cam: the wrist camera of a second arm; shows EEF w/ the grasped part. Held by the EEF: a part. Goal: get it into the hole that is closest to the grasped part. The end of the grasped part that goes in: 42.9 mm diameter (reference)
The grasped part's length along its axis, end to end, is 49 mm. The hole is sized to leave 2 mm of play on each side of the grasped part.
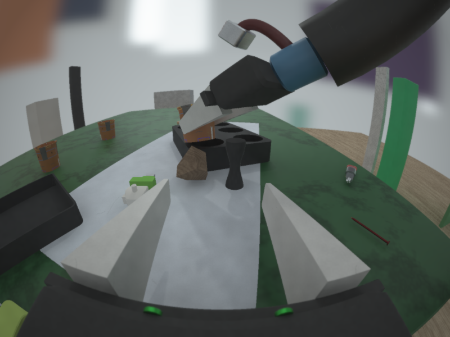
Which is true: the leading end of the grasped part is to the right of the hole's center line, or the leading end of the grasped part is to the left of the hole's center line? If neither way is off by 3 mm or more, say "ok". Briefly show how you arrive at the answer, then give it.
Leading end at (200, 139), hole at (207, 141)
Gap along the axis ≈ 4.4 mm
Pushed straight in, it lands at (200, 142)
Its miss has a component of 7.6 px to the left
Scale that way ≈ 0.71 px/mm
Offset = 7.6 / 0.71 = 10.7 mm
Answer: Left
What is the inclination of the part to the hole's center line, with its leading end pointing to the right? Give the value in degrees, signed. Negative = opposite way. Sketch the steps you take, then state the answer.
Leading end at (200, 139)
10 mm back along its center line: (199, 132)
If it were straight, that would be at (199, 133)
The difference has a component of 0.7 px to the left
At about 0.72 px/mm, that's 0.7 / 0.72 = 1.0 mm
Its rear end leans asin(1.0 / 10) = 6° that way, so its leading end points to the right
Answer: 6
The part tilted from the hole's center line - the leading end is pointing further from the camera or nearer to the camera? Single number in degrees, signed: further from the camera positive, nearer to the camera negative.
-10
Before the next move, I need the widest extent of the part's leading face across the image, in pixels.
31 px
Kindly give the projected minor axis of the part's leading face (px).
2 px
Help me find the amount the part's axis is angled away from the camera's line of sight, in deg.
85°
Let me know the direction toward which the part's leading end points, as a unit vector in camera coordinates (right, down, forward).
[0.11, 0.96, 0.24]
